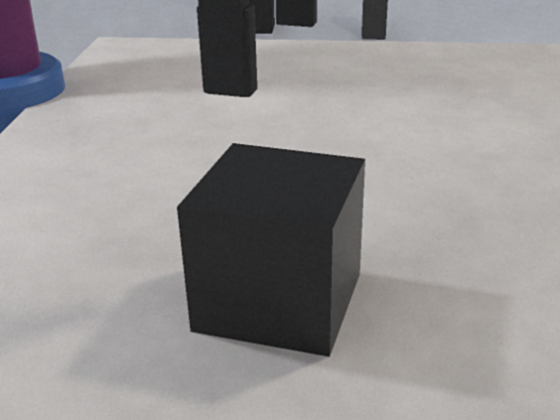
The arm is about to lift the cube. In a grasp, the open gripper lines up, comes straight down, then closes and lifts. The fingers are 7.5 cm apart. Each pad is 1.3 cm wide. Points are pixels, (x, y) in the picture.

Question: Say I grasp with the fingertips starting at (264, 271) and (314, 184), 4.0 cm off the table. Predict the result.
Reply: It's held firmly, and lifts cleanly.
